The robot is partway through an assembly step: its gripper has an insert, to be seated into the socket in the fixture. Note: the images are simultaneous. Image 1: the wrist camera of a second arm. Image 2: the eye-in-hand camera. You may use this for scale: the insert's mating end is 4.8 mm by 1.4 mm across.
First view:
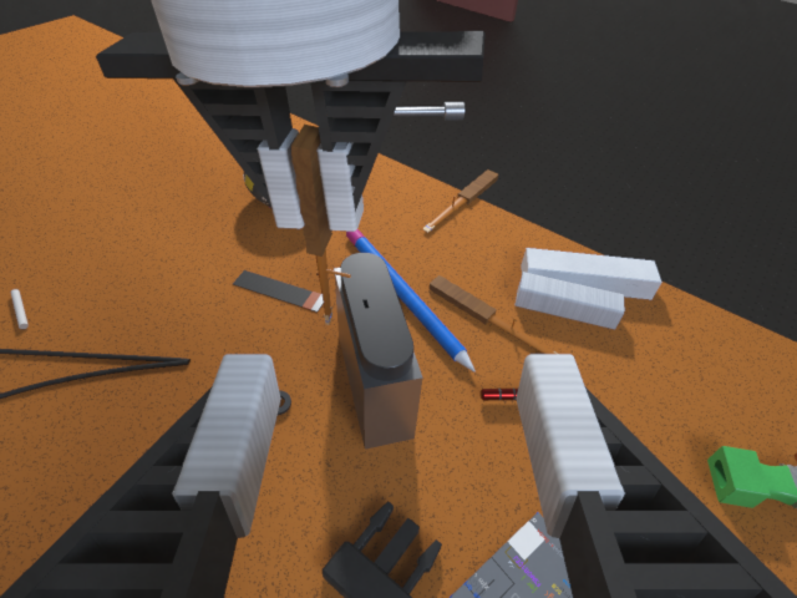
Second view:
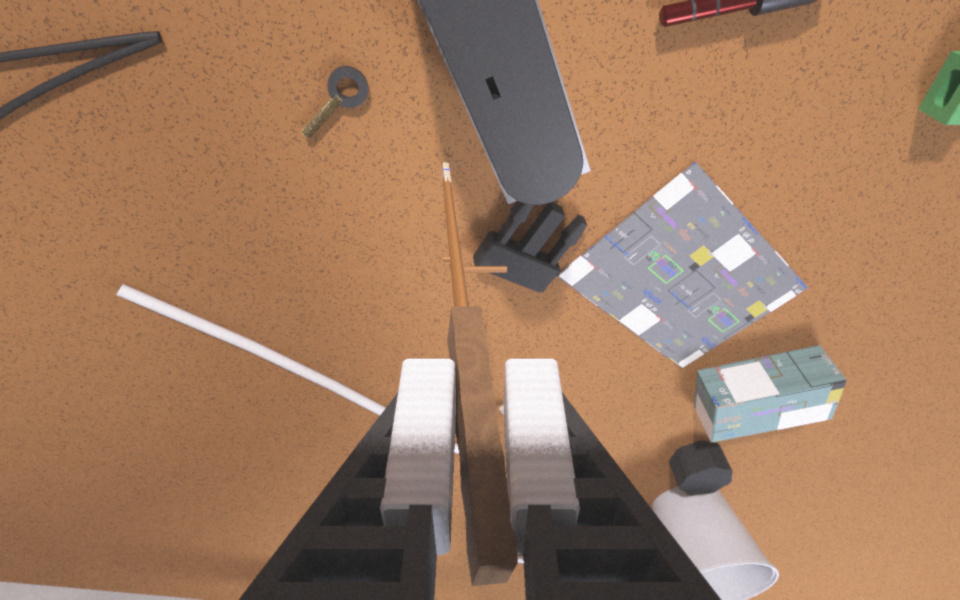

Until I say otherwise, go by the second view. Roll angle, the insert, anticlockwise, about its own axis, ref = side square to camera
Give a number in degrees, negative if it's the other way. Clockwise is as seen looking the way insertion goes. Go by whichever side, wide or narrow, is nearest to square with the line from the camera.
-10
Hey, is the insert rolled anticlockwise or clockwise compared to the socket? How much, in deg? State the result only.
28° clockwise
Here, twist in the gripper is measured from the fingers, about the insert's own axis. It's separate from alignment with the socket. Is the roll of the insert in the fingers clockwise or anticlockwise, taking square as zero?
Clockwise
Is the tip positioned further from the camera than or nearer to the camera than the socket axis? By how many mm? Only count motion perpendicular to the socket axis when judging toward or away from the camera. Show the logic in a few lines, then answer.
The second view: tip at (444, 168), socket at (493, 88)
The first view: tip at (329, 321), socket at (365, 303)
Let g be the gap along the axis, d the offset away from the second view's camera, and s the offset to the right in the second view
s ≈ -14.9 mm
In the second view it looks 13.8 mm out along the axis: 0.37 g + 0.92 d + 0.14 s = 13.8
In the first view it looks -7.3 mm out along the axis: 0.67 g - 0.74 d - 0.02 s = -7.3
Solving: g = 5.4 mm, d = 15.1 mm
Answer: 15.1 mm further
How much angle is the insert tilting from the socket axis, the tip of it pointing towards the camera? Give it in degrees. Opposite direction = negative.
8
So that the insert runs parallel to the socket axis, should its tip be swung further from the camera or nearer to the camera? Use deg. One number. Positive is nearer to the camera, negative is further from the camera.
-8
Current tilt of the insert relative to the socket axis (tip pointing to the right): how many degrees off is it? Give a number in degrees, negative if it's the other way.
0
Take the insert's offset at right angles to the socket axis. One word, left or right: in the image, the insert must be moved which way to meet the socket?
right
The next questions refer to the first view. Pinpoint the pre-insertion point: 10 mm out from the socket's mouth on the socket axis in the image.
(365, 288)
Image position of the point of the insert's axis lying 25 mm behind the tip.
(324, 285)
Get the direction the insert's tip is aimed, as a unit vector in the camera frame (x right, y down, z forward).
[-0.04, 0.57, 0.82]
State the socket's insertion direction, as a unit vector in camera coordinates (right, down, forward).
[-0.04, 0.68, 0.73]
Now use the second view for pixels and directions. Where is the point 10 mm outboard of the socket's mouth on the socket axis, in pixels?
(498, 105)
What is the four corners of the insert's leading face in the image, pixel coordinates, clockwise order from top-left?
(443, 162), (447, 162), (446, 174), (442, 174)
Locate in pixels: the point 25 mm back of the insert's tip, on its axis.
(453, 237)
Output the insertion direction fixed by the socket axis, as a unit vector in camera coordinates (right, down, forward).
[-0.09, -0.66, 0.74]
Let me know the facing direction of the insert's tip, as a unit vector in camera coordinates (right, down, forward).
[-0.11, -0.75, 0.65]
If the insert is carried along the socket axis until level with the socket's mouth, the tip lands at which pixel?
(443, 158)
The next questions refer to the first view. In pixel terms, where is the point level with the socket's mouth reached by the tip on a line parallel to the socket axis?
(329, 329)
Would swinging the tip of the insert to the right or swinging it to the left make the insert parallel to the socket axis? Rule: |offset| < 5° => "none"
none
